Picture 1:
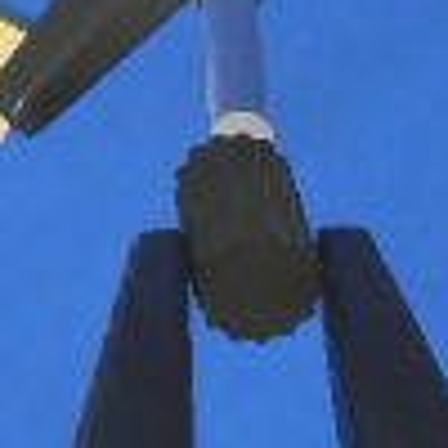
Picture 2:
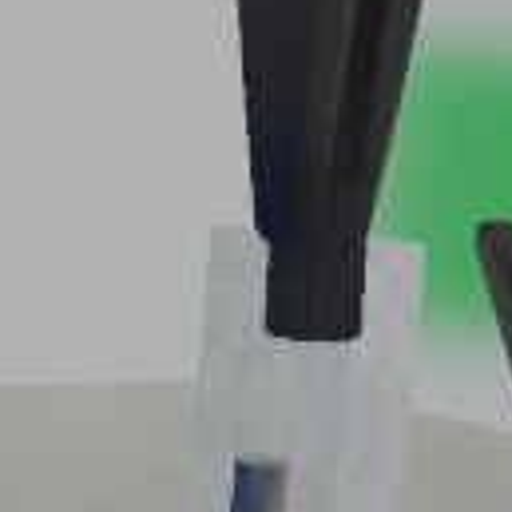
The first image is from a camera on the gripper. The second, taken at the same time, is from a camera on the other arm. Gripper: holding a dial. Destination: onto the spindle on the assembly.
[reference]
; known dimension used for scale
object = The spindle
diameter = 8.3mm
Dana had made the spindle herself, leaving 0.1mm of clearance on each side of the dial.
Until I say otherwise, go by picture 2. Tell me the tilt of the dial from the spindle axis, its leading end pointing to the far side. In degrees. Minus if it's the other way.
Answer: 5
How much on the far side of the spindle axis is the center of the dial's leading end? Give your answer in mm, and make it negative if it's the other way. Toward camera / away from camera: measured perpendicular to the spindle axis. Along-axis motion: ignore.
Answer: -0.4
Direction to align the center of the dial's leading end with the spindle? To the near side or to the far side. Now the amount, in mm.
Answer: Far side, 0.4 mm
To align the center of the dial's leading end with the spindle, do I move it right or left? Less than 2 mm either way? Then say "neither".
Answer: Left
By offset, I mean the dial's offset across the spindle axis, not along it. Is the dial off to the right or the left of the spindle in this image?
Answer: The right
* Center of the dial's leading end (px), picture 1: (232, 183)
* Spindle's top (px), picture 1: (242, 138)
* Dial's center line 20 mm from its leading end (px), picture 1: (256, 276)
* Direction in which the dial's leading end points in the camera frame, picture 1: [-0.10, -0.47, 0.88]
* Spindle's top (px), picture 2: (262, 460)
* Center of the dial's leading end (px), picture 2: (312, 332)
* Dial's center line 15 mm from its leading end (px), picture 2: (318, 233)
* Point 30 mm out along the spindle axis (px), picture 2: (281, 263)
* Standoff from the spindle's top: 20.1 mm
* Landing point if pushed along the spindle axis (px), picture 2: (299, 464)
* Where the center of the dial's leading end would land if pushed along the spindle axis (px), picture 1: (226, 103)
